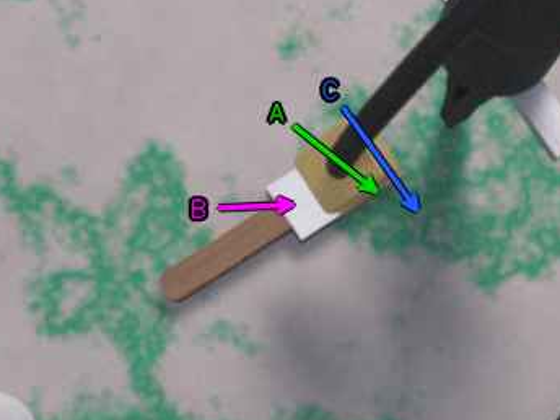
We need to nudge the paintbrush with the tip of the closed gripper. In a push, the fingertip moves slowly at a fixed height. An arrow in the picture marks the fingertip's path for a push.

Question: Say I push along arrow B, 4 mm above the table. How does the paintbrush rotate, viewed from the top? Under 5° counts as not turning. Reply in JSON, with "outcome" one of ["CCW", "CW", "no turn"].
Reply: {"outcome": "no turn"}
